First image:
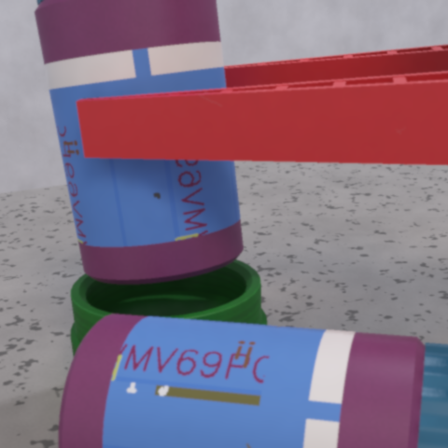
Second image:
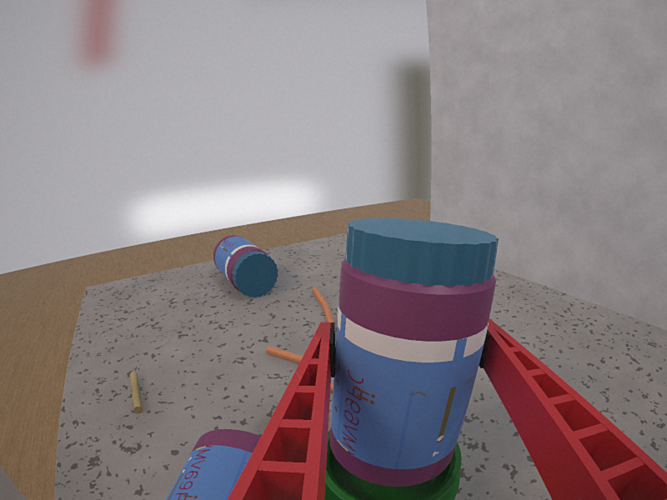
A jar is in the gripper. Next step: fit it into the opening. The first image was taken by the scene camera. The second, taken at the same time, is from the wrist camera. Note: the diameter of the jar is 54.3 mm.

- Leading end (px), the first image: [164, 262]
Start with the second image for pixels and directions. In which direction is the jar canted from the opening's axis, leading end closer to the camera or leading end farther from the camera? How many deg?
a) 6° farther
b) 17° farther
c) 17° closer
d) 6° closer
d
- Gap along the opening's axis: 6.9 mm
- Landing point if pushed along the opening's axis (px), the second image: [390, 453]
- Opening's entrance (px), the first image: [165, 282]
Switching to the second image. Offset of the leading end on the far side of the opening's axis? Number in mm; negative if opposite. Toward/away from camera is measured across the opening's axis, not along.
0.0
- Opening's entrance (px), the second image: [390, 453]
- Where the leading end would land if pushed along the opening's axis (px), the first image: [166, 281]
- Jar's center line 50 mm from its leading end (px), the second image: [408, 346]
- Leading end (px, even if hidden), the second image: [391, 443]
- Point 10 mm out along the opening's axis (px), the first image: [163, 254]
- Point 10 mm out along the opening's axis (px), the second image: [391, 439]
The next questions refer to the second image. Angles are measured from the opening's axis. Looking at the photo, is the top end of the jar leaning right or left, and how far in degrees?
Right, 4°
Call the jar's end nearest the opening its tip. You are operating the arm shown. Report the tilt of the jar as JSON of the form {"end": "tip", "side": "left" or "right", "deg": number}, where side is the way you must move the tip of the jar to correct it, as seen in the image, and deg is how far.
{"end": "tip", "side": "right", "deg": 4}
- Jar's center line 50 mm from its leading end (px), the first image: [141, 108]
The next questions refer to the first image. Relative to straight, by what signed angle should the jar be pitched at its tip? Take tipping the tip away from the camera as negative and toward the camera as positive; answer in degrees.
-6°
